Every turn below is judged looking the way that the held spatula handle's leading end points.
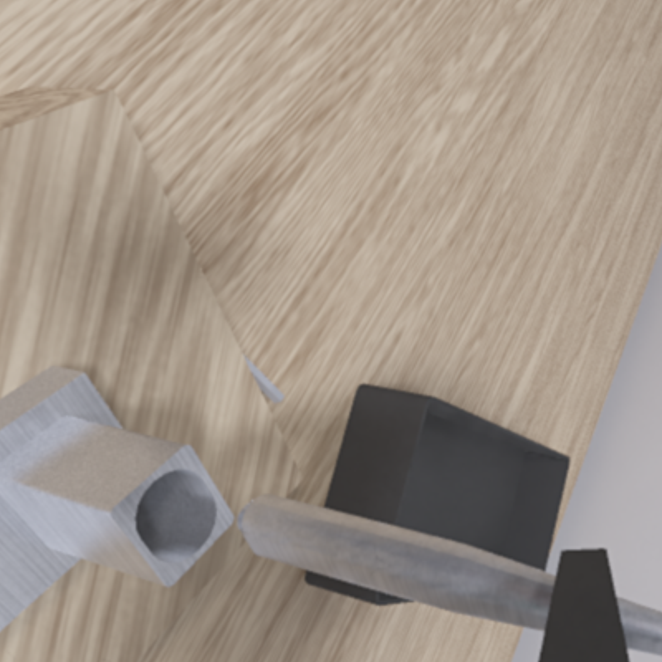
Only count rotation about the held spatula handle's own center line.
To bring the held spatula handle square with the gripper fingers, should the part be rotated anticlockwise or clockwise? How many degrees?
Clockwise, 4 deg
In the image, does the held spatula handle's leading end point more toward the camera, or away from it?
Away
